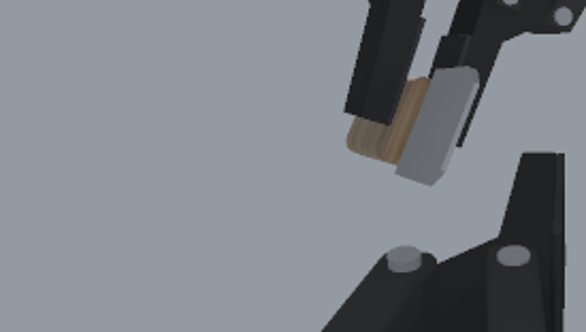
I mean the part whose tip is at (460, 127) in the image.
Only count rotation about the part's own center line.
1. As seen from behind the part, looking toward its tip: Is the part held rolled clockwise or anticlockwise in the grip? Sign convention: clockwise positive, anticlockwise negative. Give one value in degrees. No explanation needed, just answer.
-4
